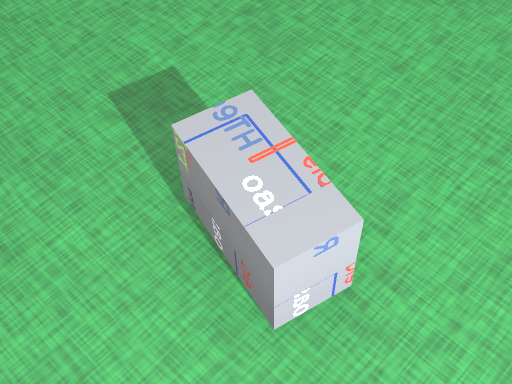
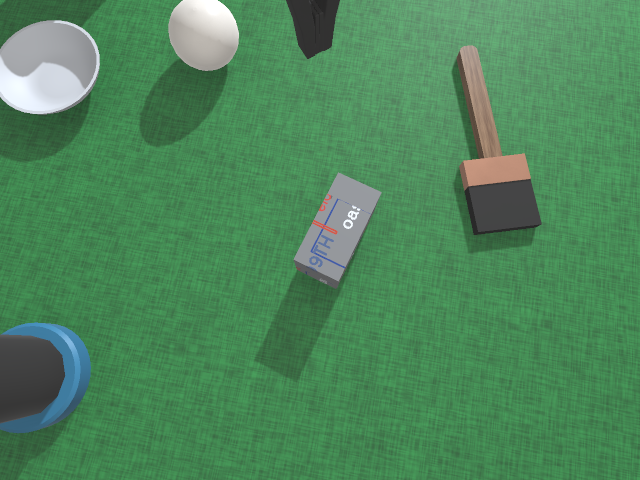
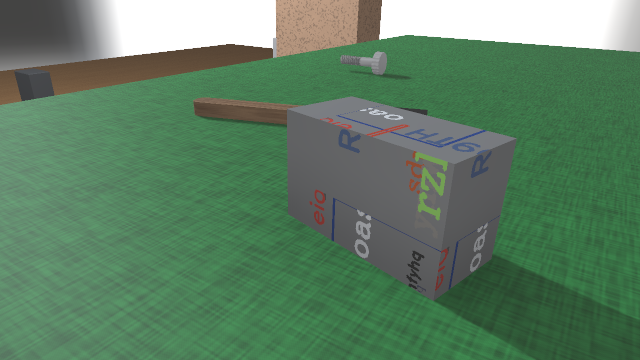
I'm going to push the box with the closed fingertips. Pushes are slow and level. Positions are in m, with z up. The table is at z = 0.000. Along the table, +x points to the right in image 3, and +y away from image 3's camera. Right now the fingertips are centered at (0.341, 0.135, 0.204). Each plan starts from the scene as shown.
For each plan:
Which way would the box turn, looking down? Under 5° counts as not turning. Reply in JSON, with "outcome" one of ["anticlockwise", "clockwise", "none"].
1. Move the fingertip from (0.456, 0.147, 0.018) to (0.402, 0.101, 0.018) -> {"outcome": "clockwise"}
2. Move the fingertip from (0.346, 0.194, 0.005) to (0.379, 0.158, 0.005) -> {"outcome": "none"}
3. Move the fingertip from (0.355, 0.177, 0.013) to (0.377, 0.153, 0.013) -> {"outcome": "none"}
